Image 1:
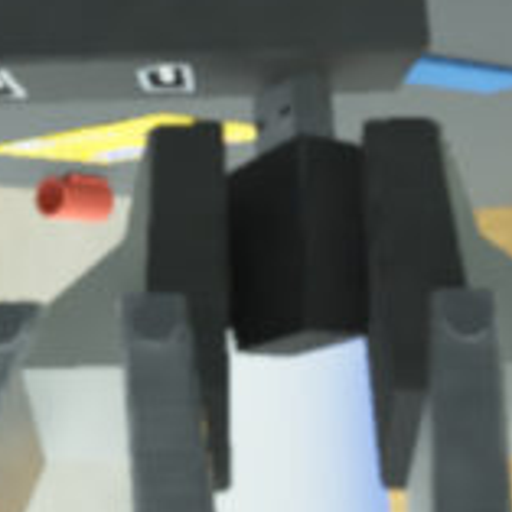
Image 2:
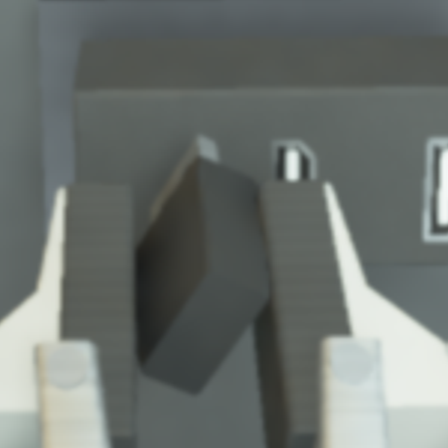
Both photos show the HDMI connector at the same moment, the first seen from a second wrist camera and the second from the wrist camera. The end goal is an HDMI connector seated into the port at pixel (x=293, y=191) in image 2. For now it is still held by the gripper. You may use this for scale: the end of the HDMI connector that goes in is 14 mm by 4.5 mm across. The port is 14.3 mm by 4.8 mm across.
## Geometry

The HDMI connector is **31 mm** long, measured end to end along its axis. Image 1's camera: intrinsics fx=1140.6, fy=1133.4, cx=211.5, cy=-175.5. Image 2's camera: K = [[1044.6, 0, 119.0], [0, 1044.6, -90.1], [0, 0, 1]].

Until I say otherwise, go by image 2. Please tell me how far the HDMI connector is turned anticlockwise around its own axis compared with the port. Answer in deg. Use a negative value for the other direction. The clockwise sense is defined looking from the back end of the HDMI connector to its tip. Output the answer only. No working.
-29
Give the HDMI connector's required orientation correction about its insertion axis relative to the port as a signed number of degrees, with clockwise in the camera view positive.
-29°
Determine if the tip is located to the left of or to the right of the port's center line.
Left
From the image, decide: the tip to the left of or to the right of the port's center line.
Left
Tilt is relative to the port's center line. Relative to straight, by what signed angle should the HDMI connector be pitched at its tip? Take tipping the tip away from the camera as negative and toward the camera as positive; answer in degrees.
-10°
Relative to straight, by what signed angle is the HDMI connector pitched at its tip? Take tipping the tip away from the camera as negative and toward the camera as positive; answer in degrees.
+10°
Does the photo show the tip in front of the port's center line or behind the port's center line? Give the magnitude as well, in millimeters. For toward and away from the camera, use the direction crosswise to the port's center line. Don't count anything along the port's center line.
In front, 5.8 mm
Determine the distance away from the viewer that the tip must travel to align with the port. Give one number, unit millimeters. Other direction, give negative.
5.8
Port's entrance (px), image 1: (166, 79)
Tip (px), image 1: (286, 88)
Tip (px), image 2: (187, 176)
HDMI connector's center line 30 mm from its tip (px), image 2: (202, 332)
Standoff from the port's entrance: 1.1 mm
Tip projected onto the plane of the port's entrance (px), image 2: (187, 173)
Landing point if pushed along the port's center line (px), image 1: (286, 79)
